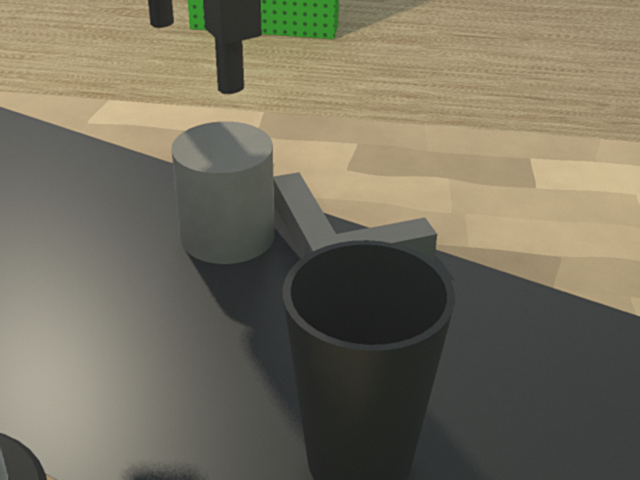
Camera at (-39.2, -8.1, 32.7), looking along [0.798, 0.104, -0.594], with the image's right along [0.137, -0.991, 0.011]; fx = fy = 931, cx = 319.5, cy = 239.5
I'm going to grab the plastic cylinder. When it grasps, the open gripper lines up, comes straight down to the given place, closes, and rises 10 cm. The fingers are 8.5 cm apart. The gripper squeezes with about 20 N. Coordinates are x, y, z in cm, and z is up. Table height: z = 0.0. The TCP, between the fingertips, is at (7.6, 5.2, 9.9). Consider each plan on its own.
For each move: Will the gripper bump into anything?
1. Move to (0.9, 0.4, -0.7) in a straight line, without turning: Yes
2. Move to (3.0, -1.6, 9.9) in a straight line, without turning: No
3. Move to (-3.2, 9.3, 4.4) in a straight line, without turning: No
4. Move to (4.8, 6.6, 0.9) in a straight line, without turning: Yes
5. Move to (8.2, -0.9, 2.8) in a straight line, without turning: No
